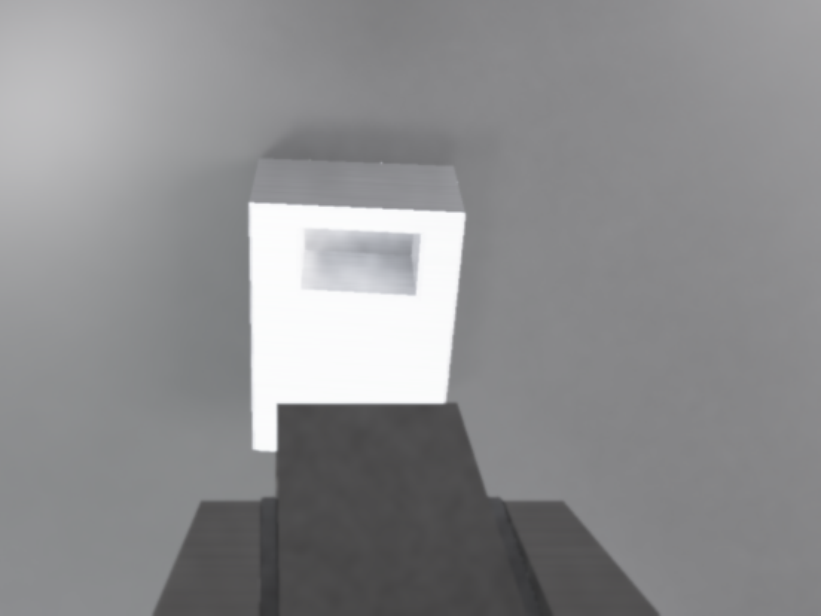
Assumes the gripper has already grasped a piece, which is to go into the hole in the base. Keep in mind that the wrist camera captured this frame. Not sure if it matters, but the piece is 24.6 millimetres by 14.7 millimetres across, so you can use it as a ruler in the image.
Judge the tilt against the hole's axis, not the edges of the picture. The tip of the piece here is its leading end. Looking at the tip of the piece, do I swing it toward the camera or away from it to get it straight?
Toward
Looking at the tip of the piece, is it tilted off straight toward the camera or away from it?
Away
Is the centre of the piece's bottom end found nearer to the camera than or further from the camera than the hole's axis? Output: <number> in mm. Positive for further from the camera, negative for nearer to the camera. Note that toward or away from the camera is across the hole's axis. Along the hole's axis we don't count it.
-20.0
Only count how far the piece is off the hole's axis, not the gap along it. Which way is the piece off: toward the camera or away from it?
Toward the camera, 20.0 mm.
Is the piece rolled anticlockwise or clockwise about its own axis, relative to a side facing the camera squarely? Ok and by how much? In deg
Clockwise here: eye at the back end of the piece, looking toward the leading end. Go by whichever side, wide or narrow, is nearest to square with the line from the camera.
9.3 degrees clockwise
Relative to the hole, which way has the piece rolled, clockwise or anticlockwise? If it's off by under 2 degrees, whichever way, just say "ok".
ok
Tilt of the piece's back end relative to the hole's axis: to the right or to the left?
right
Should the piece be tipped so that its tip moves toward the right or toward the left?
Its tip should move toward the right.
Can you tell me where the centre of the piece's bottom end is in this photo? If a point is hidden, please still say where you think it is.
(363, 439)
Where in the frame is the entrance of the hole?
(359, 265)
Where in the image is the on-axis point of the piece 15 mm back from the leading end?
(377, 530)
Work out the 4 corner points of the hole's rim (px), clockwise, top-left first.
(300, 230), (421, 236), (416, 299), (300, 292)
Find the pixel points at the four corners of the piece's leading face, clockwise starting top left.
(284, 403), (445, 403), (439, 474), (283, 474)
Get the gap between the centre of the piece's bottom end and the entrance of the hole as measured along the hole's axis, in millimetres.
69.0
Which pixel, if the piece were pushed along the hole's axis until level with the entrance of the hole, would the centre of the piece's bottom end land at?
(359, 188)
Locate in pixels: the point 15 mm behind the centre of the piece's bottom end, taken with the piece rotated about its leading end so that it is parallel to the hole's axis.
(365, 536)
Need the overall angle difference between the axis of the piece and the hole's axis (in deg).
7.0
